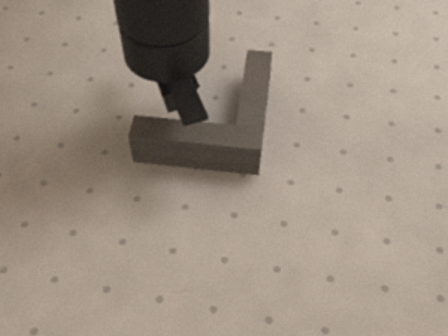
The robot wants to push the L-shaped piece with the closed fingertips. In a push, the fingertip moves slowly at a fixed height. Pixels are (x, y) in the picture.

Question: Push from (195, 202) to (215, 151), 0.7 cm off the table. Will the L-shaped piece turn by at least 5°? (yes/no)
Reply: no

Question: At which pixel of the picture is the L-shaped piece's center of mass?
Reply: (223, 124)

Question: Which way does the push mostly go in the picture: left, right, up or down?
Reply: up
